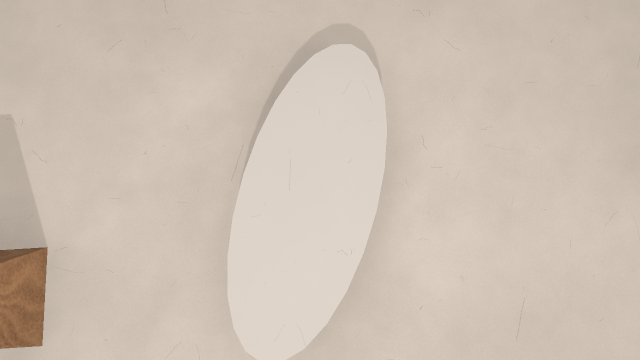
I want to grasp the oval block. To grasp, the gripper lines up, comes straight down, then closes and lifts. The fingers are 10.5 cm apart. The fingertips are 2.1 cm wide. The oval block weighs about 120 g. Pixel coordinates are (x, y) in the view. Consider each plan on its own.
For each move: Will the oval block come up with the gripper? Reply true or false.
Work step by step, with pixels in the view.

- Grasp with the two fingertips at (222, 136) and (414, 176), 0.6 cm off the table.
Way in: clear.
The fingers overlap it by 0.9 cm from their tips.
Width at the pads: 6.7 cm
Once gripped, the pads press on it head-on.
Weight: about 120 g
Center of mass: (309, 194), 2.1 cm horizontally from the middle of where it's gripped
The pads can hold that.
Answer: true

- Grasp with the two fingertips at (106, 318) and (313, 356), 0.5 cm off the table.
Way in: clear.
The fingers overlap it by 0.9 cm from their tips.
They meet a corner or a slope.
That's too steep for friction to hold.
Answer: false

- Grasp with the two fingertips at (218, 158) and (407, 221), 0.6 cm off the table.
Way in: clear.
The fingers overlap it by 0.8 cm from their tips.
Width at the pads: 6.9 cm
Once gripped, the pads press on it head-on.
Weight: about 120 g
Center of mass: (309, 194), 0.3 cm horizontally from the middle of where it's gripped
The pads can hold that.
Answer: true
